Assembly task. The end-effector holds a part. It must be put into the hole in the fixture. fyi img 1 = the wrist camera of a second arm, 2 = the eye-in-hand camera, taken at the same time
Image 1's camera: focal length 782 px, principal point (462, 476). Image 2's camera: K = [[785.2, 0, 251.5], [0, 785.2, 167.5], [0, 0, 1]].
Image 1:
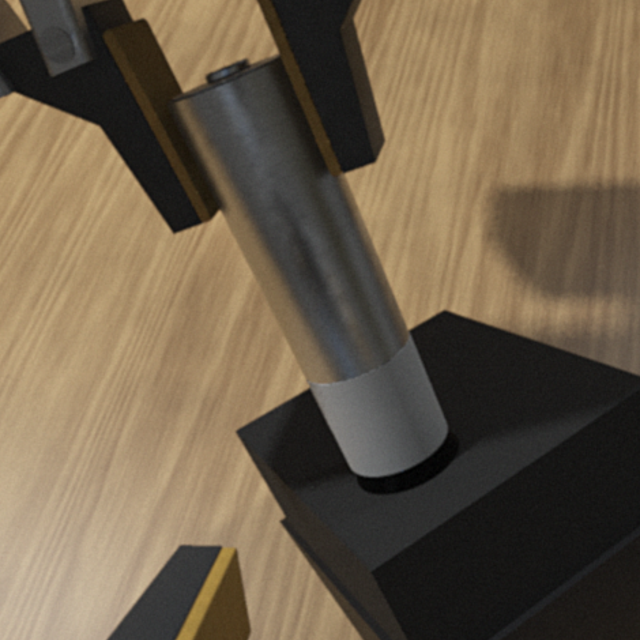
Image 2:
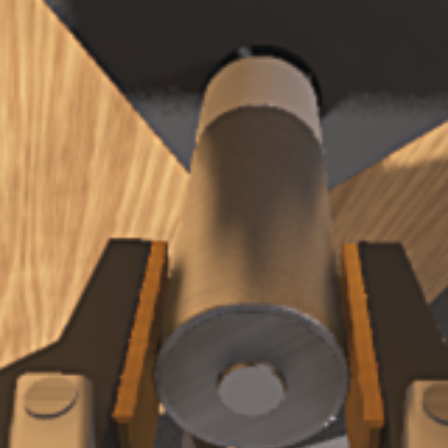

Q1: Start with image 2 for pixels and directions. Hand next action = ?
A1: It's lined up and straight, so guide it straight in.
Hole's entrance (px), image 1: (407, 459)
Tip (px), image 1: (398, 445)
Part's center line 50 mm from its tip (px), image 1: (288, 202)
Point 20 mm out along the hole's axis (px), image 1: (369, 375)
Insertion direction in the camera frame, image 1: [0.32, 0.78, 0.54]
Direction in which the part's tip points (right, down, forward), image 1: [0.32, 0.78, 0.54]
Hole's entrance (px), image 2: (262, 100)
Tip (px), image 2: (259, 109)
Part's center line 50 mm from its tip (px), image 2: (254, 270)
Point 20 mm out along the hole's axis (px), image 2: (260, 149)
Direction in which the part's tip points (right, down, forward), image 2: [0.02, -0.48, 0.88]
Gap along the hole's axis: 3.9 mm
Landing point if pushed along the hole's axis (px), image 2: (260, 101)
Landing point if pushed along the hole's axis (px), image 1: (405, 460)
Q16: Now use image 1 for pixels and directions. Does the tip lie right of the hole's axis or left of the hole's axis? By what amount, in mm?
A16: Left, 0.4 mm
